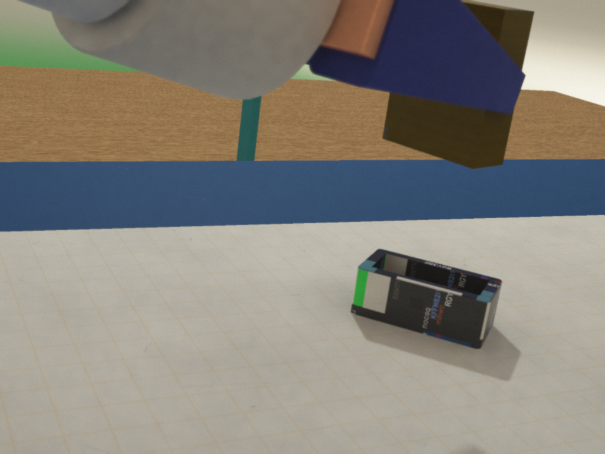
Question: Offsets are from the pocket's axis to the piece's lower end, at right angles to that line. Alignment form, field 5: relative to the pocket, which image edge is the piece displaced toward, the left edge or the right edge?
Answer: Left edge
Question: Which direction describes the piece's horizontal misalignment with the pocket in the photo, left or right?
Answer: Left
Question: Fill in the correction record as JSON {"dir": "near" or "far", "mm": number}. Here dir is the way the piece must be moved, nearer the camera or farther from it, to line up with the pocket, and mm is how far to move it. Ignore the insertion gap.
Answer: {"dir": "far", "mm": 21.8}
